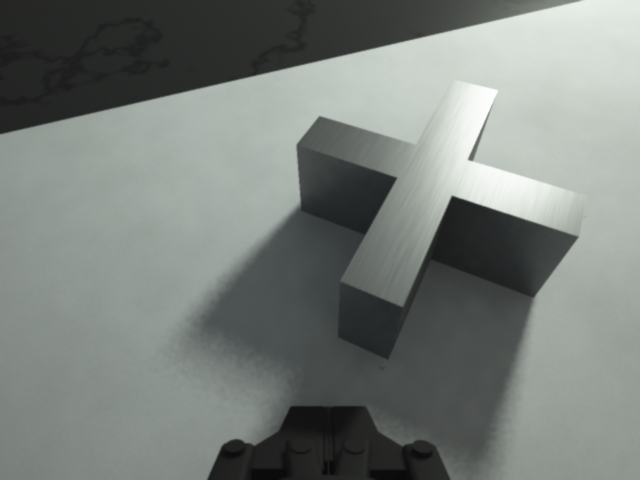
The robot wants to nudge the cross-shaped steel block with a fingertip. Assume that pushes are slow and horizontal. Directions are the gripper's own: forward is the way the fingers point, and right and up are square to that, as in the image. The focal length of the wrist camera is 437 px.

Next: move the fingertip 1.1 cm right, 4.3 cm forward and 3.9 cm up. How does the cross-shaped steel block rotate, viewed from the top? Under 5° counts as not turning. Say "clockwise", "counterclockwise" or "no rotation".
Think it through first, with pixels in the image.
The push goes from (328, 425) to (358, 254).
In the image, it goes mostly up.
The center of mass is at (423, 204). Projected to the push's height, it's at (418, 226).
The push's line passes left of the center of mass.
Pushing up, left of the center of mass, turns it clockwise.
Answer: clockwise

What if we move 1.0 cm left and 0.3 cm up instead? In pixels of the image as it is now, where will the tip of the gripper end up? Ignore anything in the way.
(292, 416)
